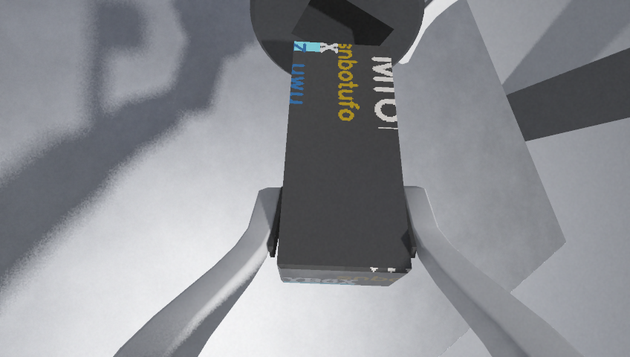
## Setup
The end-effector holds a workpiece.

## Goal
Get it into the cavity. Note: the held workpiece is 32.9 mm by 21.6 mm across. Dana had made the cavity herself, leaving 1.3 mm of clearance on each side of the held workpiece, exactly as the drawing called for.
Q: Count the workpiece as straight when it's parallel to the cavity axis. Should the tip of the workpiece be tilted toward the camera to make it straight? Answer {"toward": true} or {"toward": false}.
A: {"toward": false}
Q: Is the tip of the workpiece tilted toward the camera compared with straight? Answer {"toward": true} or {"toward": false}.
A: {"toward": true}
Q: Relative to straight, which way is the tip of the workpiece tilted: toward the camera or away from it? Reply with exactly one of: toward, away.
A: toward
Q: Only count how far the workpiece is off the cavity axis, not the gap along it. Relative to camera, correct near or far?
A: Far
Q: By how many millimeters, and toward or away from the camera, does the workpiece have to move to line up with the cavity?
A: 2.7 mm away from the camera.
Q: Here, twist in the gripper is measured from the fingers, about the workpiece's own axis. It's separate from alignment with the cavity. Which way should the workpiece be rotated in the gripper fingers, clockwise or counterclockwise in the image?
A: Counterclockwise
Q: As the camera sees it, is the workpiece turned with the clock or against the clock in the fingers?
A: with
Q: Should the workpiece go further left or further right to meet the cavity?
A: right
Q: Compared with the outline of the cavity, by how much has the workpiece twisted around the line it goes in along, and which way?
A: Anticlockwise, 27°.
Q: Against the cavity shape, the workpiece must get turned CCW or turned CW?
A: CW
